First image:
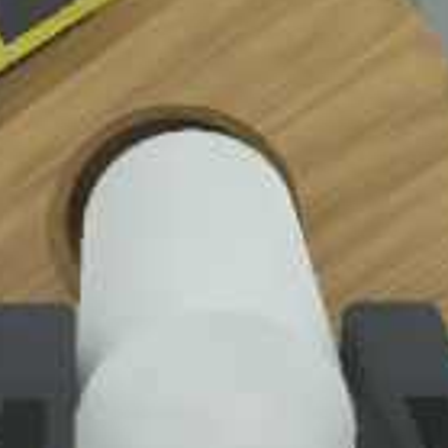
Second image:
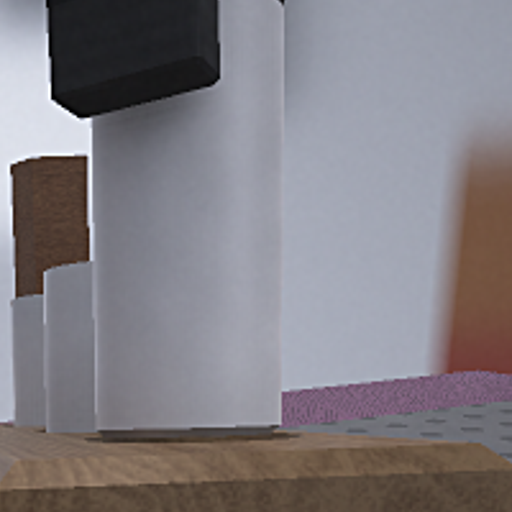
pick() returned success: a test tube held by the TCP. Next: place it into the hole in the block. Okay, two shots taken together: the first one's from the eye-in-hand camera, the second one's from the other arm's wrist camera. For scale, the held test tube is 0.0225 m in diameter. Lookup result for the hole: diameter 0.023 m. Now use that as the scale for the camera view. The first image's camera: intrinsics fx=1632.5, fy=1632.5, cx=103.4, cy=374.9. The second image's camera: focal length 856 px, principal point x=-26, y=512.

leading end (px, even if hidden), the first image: x=189, y=230
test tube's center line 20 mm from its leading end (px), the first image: x=197, y=303
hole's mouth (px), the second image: x=190, y=437
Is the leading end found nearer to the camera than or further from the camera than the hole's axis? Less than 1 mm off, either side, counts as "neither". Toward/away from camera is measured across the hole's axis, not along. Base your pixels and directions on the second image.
nearer
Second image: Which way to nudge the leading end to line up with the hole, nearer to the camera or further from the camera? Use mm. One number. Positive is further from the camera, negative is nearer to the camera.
+1.5
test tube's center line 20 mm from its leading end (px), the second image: x=185, y=271
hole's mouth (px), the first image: x=173, y=228
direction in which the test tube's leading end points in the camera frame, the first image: [0.01, -0.43, 0.90]
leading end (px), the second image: x=186, y=435
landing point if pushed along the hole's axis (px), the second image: x=186, y=437
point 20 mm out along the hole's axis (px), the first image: x=185, y=298
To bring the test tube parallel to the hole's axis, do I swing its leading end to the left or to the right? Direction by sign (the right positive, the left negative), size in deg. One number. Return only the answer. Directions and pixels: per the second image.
0
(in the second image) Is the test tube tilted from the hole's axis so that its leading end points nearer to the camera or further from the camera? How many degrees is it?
nearer, 1 degree
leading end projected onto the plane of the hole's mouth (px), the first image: x=189, y=229
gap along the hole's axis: 0.3 mm
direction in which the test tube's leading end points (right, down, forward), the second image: [0.03, 0.99, 0.10]
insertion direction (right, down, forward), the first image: [-0.02, -0.42, 0.91]
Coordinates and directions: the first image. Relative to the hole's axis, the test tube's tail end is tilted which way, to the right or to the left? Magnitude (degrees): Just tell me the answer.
left, 1 degree
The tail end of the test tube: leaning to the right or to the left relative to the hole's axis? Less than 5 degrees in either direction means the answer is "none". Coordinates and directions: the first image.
none
